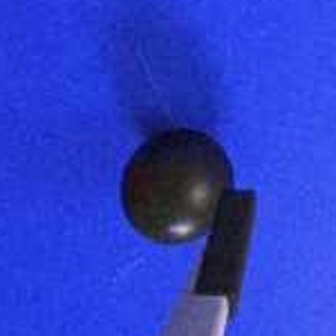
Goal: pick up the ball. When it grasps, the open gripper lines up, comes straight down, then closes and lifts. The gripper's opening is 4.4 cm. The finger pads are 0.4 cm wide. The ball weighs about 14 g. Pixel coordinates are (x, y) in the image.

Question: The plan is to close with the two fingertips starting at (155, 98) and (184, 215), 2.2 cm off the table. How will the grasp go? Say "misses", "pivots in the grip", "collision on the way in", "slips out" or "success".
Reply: collision on the way in
